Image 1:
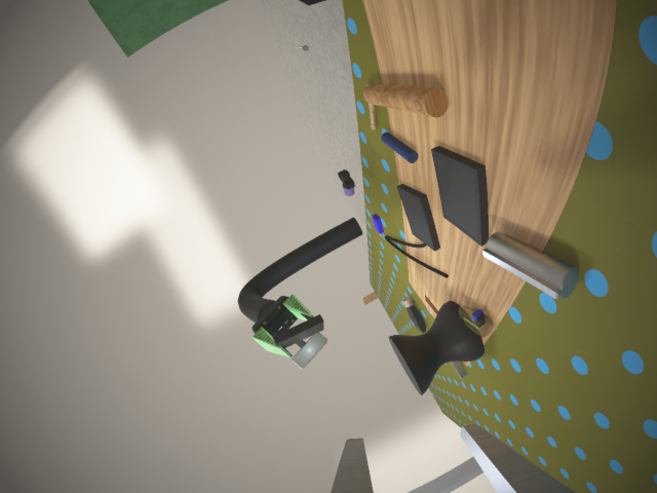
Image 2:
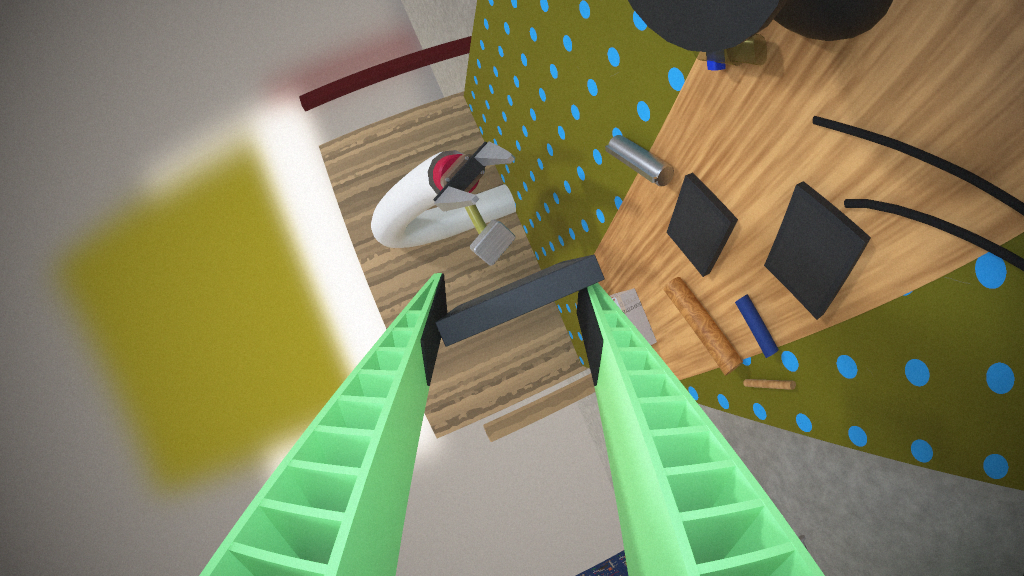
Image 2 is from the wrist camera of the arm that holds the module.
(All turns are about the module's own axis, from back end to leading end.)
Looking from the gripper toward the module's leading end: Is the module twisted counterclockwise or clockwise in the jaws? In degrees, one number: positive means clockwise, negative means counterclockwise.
-22.9

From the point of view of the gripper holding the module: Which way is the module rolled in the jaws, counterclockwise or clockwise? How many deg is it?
Counterclockwise, 22.9 degrees

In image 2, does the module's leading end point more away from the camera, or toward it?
Away
